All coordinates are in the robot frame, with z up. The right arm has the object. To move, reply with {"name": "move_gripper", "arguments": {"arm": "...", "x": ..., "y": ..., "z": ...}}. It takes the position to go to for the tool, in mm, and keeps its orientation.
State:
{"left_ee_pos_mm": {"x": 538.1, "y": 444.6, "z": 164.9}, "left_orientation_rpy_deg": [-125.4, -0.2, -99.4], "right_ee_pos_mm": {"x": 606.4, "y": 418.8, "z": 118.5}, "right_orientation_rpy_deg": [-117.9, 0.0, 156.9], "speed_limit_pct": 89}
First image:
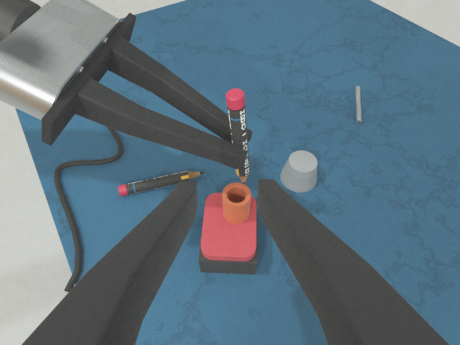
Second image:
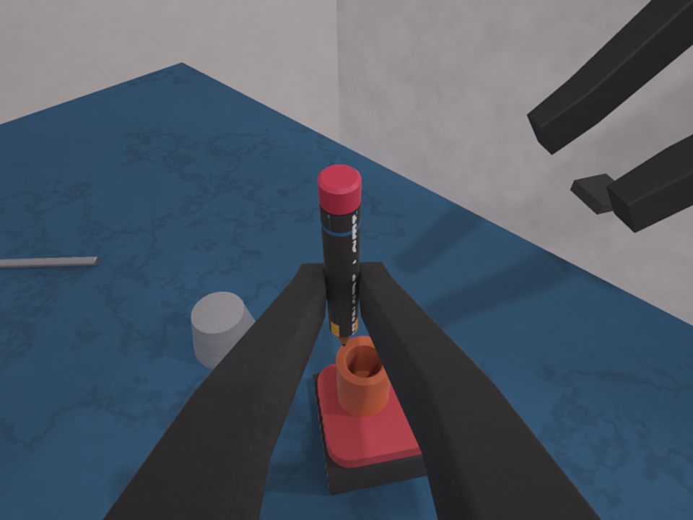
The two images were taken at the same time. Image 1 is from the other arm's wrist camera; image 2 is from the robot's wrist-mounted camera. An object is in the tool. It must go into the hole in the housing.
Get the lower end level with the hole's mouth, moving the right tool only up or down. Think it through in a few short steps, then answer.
Now at {"x": 606.4, "y": 418.8, "z": 118.5}
Move by {"x": 0.0, "y": 0.0, "z": -4.8}
x: 606.4 + 0.0 = 606.4
y: 418.8 + 0.0 = 418.8
z: 118.5 - 4.8 = 113.7
Answer: {"name": "move_gripper", "arguments": {"arm": "right", "x": 606.4, "y": 418.8, "z": 113.7}}
